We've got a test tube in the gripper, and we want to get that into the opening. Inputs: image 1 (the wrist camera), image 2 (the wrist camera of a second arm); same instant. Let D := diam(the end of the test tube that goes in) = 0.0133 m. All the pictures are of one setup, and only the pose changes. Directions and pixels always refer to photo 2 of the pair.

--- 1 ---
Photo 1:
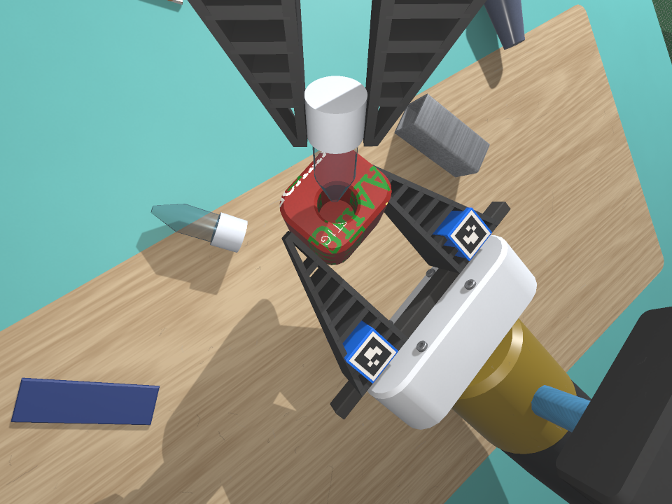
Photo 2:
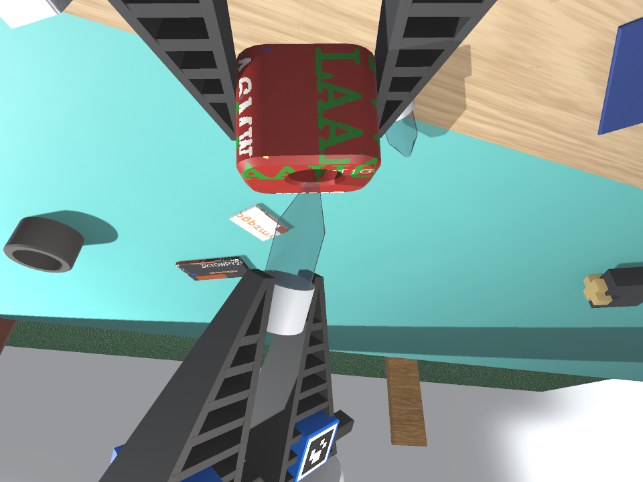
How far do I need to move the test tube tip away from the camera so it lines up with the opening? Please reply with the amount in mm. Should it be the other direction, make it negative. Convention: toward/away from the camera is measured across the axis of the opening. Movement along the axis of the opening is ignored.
-1.6
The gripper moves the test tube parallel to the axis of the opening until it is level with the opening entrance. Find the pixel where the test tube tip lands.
(313, 180)

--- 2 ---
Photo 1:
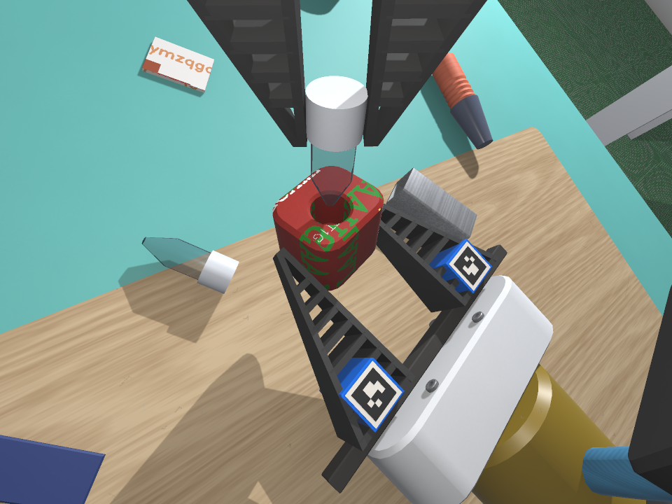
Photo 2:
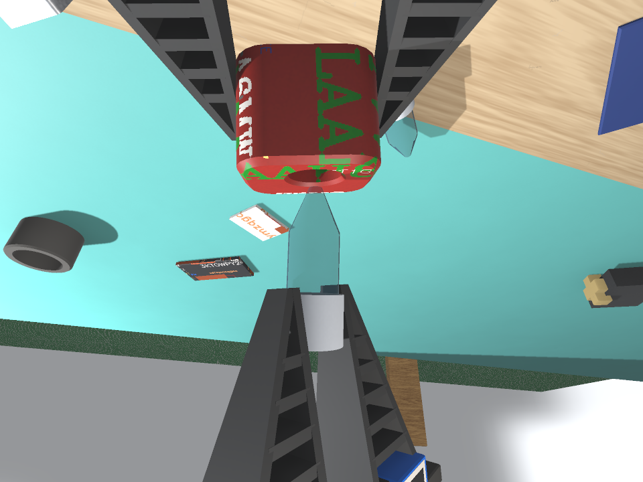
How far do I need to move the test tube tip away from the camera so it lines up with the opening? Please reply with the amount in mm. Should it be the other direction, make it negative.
0.0
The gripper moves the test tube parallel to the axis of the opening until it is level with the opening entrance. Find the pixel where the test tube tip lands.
(315, 178)

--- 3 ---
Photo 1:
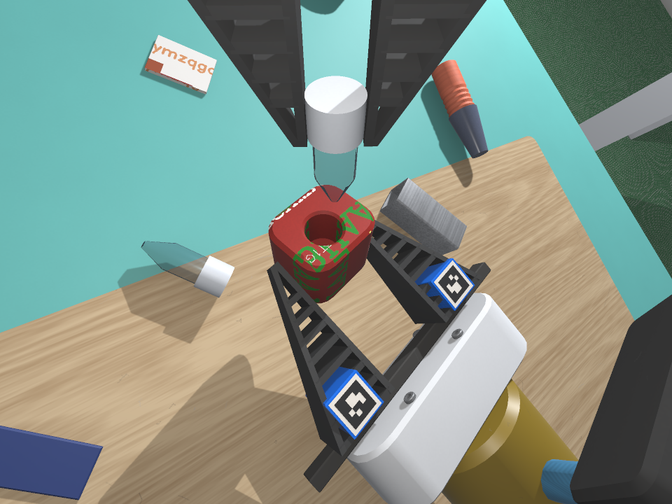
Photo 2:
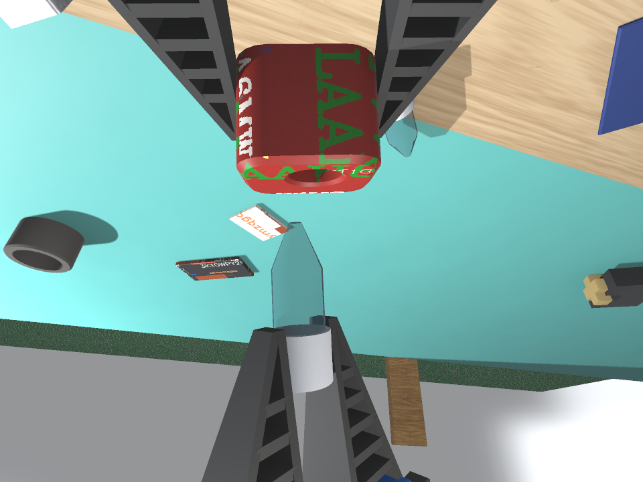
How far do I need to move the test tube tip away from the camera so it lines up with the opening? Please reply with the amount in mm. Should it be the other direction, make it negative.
-0.3
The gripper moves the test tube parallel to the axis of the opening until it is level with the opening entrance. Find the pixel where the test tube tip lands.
(293, 179)
